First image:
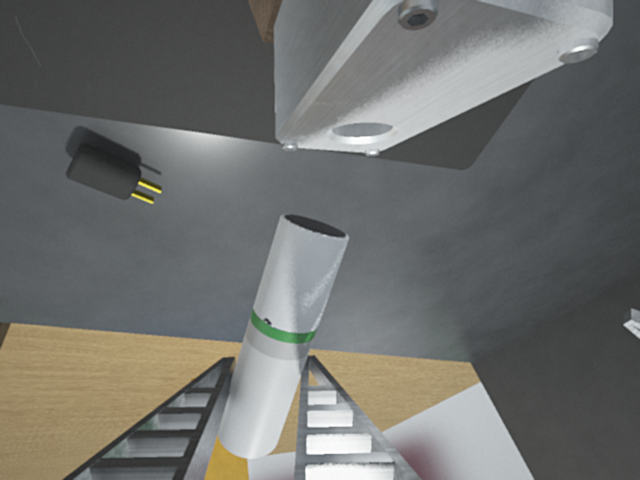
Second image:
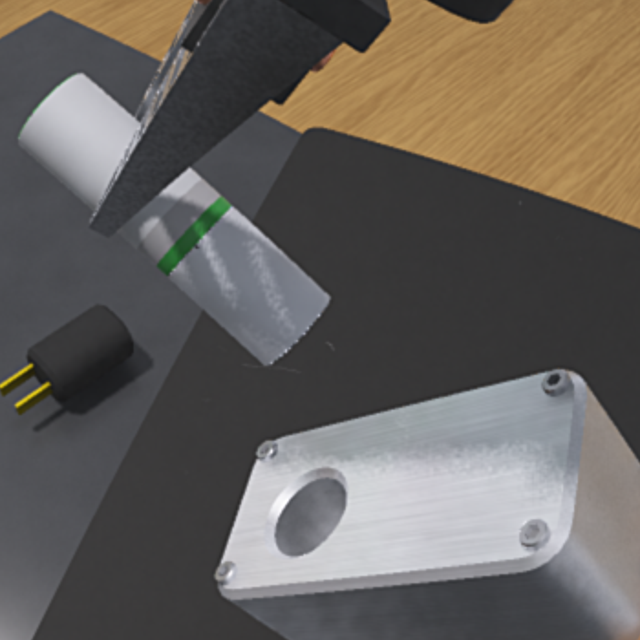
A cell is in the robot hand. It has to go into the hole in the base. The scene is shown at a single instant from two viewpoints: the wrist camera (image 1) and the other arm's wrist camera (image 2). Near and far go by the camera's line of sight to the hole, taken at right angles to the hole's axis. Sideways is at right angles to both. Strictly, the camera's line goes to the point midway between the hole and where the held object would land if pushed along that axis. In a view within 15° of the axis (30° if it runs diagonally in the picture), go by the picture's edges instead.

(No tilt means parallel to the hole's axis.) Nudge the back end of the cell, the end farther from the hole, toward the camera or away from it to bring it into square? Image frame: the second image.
Toward the camera

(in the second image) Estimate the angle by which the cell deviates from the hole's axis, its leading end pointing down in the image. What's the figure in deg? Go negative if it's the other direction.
+0.6
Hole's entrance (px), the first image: (361, 134)
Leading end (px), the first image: (315, 225)
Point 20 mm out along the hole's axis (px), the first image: (362, 197)
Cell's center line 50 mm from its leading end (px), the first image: (262, 389)
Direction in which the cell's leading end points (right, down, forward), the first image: [0.31, -0.93, -0.20]
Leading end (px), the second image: (298, 332)
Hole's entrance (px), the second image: (305, 512)
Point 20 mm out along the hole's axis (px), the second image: (242, 461)
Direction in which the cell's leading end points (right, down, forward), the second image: [0.73, 0.65, 0.22]
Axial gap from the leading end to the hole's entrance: 29.2 mm
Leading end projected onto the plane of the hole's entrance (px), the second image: (385, 418)
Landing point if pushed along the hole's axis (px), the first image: (313, 109)

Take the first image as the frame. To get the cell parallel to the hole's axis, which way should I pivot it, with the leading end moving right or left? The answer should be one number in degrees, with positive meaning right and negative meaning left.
-19.5

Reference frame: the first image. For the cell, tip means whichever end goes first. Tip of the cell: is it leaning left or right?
Right.
